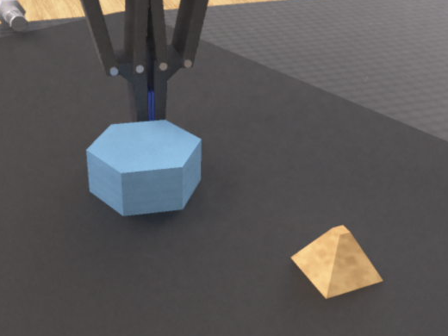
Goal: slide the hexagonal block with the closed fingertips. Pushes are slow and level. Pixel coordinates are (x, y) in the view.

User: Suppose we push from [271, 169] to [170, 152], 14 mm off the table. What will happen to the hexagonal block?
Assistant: It slides, and turns counterclockwise by about 30° (seen from above).
